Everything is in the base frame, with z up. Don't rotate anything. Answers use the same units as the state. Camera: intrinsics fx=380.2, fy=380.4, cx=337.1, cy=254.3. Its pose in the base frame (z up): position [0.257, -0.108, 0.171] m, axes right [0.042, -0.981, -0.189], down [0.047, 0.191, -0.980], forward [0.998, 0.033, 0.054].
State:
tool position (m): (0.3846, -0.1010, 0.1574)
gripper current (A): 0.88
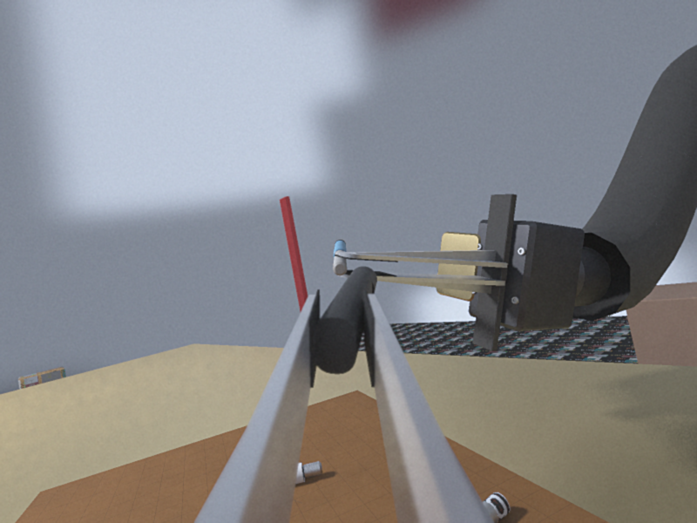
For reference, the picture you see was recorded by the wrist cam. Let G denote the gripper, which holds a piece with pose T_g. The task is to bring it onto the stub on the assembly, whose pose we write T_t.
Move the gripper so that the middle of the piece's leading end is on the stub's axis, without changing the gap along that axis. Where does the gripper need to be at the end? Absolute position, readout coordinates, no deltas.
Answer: (0.3836, -0.0900, 0.1634)
